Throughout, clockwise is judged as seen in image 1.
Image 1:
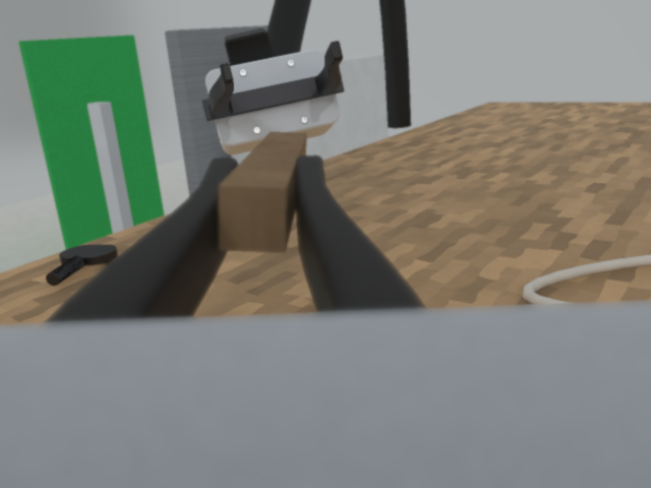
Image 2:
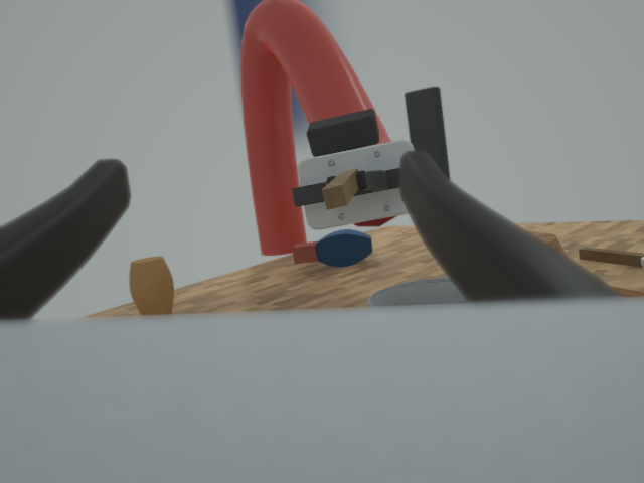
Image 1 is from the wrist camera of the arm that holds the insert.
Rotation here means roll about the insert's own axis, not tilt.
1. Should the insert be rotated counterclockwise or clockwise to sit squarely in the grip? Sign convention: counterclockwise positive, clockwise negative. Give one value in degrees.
+3

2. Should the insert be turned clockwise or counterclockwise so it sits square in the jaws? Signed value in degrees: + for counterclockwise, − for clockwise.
+3

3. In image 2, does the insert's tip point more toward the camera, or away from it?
Toward

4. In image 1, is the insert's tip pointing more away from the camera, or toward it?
Away
